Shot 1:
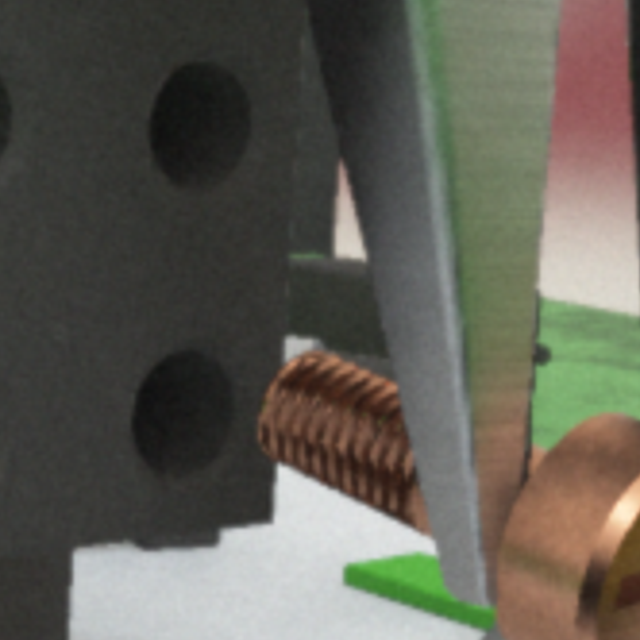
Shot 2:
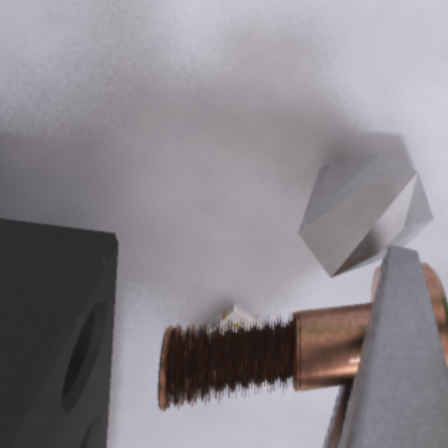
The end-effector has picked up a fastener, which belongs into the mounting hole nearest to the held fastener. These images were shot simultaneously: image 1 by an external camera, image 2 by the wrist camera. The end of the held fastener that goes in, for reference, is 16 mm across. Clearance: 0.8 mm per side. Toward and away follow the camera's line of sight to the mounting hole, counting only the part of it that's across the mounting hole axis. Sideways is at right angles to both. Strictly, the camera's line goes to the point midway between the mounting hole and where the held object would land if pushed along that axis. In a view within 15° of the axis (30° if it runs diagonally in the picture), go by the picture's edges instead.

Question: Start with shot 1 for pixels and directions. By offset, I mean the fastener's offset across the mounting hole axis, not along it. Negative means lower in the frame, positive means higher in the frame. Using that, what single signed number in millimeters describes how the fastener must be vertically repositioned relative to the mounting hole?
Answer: -5.1 mm

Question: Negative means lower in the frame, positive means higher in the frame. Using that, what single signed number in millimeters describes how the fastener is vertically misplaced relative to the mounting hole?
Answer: +5.1 mm

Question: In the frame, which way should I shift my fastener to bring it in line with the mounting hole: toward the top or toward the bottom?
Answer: bottom

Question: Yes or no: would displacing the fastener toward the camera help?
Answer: Yes

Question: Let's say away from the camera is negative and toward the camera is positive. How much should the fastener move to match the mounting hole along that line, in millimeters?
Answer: +2.7 mm

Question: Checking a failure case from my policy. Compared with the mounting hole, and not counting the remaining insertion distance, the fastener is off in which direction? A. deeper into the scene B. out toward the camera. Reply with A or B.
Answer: A

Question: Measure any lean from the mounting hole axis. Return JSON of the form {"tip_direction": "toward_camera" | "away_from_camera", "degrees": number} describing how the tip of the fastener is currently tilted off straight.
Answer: {"tip_direction": "toward_camera", "degrees": 9}

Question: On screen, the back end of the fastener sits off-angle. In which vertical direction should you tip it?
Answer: Up
